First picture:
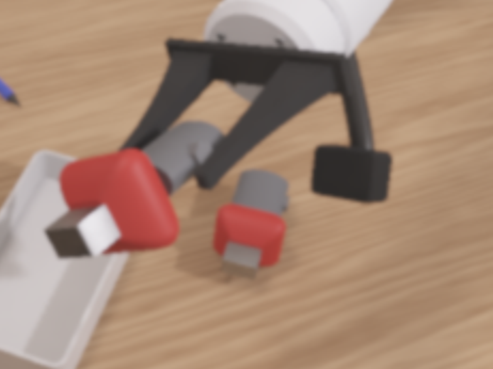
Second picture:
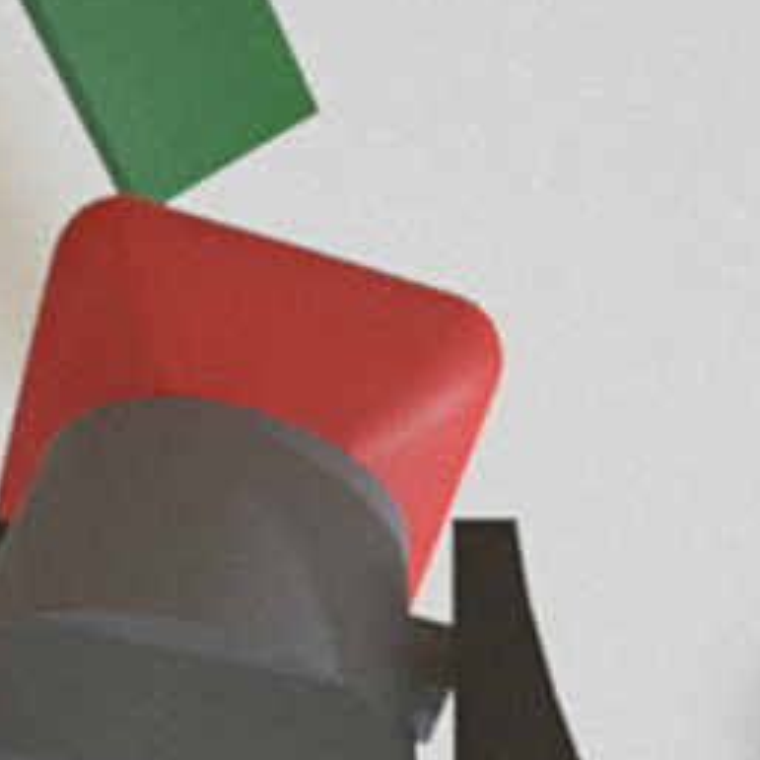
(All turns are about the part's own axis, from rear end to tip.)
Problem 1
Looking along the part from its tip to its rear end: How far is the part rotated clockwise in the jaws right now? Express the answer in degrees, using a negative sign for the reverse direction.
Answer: -19
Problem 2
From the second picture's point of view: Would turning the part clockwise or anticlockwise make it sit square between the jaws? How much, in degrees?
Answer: Anticlockwise, 19°
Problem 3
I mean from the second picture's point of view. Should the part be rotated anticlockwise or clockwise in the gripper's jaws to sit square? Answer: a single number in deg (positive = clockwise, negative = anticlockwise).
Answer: -19
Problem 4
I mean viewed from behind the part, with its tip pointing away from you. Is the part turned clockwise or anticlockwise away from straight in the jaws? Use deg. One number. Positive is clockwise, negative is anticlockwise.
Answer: +19
